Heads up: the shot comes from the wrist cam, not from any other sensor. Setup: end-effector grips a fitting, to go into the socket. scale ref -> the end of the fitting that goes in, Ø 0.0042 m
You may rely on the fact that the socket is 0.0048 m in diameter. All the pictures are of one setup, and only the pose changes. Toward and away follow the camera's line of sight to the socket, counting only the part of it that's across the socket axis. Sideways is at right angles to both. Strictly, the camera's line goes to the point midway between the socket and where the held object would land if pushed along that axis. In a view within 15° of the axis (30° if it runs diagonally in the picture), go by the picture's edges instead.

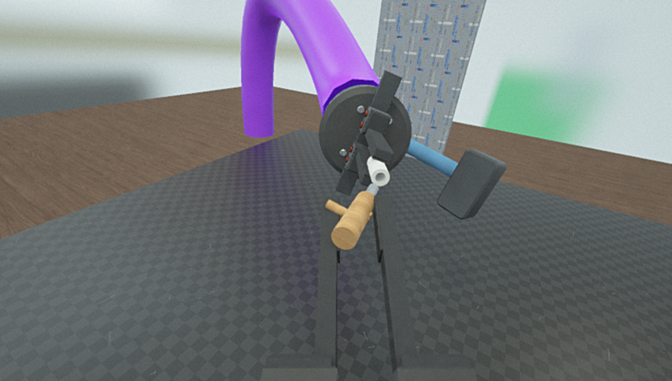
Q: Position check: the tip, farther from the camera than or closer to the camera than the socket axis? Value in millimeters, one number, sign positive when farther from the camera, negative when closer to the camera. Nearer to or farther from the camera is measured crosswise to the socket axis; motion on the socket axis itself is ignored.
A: 0.4
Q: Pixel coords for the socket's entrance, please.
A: [380, 177]
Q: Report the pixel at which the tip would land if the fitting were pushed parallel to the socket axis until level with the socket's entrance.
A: [372, 180]
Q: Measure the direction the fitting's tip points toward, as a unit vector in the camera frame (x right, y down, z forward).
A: [0.34, -0.38, 0.86]

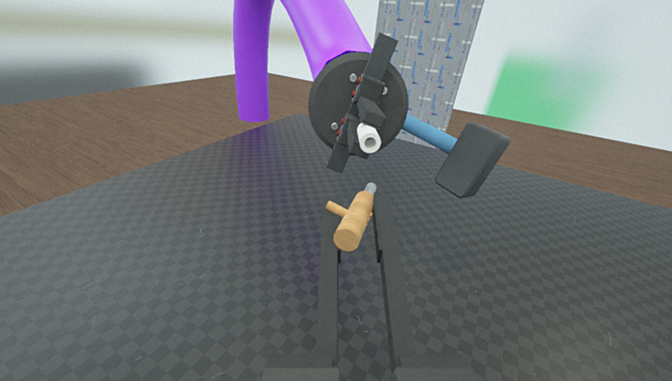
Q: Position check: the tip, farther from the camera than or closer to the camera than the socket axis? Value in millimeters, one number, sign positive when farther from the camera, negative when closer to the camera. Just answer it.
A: 18.6
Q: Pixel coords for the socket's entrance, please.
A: [370, 142]
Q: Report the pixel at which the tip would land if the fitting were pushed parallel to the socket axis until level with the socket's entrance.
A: [371, 185]
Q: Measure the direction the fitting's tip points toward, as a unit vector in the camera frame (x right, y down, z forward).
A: [0.30, -0.40, 0.86]

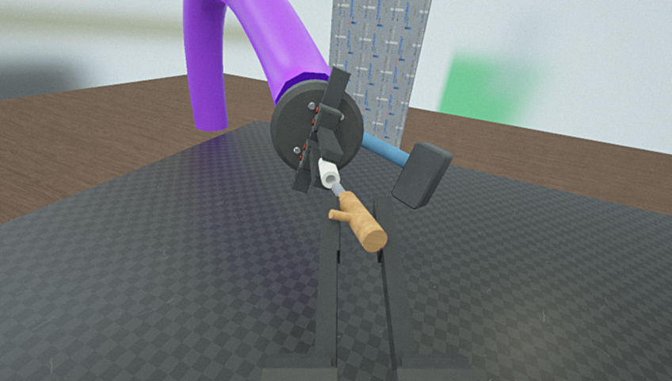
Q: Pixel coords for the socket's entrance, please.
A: [330, 179]
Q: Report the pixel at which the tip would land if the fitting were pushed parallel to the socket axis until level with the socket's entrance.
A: [333, 179]
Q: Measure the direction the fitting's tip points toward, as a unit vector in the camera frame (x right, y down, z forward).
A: [-0.29, -0.41, 0.86]

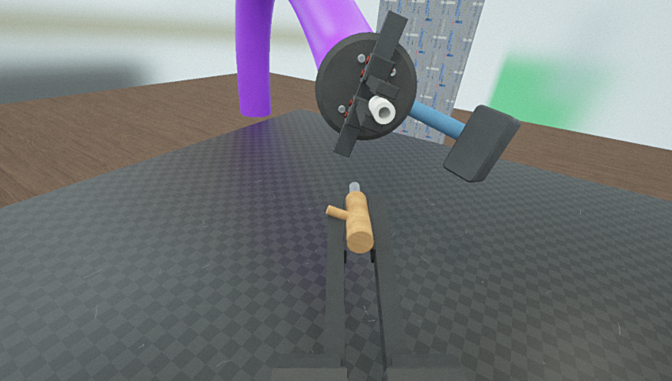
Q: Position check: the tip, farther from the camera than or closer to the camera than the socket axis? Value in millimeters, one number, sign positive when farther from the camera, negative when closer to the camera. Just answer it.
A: 25.5
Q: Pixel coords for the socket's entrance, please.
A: [384, 113]
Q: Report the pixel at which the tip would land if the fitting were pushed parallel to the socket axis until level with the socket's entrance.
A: [354, 184]
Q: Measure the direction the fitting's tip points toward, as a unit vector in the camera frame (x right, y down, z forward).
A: [0.02, -0.42, 0.91]

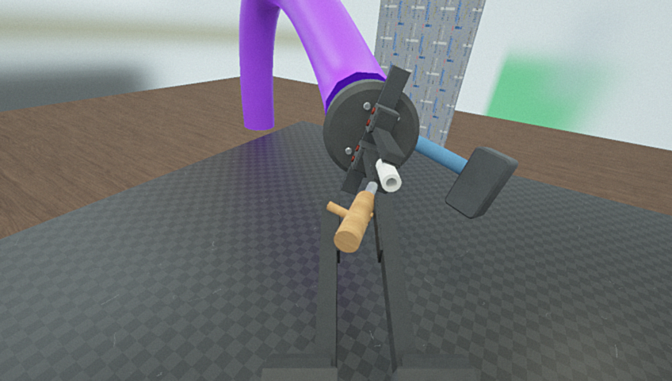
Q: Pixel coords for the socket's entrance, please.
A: [391, 183]
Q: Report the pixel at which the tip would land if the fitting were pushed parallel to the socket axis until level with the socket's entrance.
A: [372, 184]
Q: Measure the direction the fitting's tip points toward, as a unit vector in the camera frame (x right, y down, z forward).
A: [0.31, -0.43, 0.85]

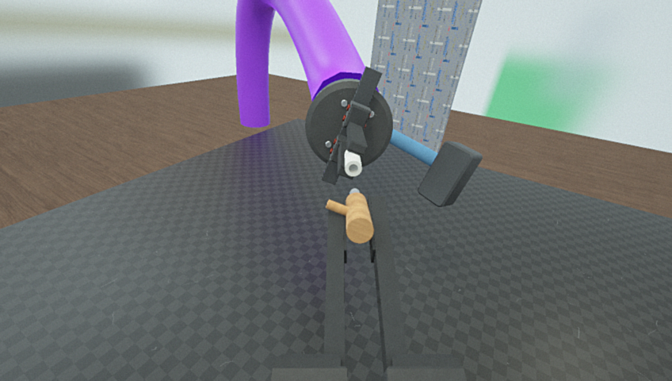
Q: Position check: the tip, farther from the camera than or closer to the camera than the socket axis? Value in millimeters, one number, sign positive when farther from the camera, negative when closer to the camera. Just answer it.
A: 3.3
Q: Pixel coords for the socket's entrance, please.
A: [353, 168]
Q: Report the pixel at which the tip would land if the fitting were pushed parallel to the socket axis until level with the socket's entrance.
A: [353, 174]
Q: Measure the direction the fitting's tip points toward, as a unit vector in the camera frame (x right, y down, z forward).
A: [0.03, -0.26, 0.96]

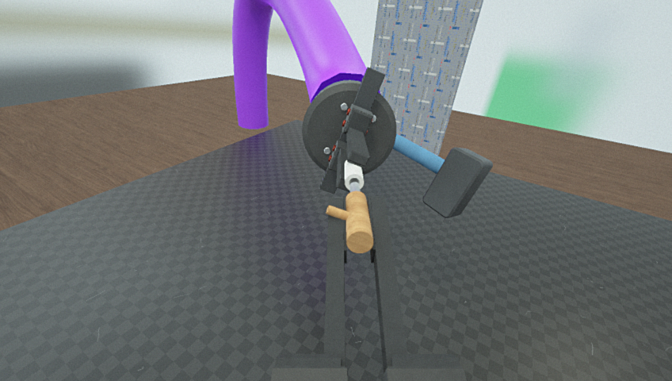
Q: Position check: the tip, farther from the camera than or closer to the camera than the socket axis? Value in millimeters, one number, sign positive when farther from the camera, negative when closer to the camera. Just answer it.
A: 0.0
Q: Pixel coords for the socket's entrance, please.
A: [354, 182]
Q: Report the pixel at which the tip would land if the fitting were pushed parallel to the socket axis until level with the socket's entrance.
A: [354, 182]
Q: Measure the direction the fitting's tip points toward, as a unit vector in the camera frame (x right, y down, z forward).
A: [0.02, -0.43, 0.90]
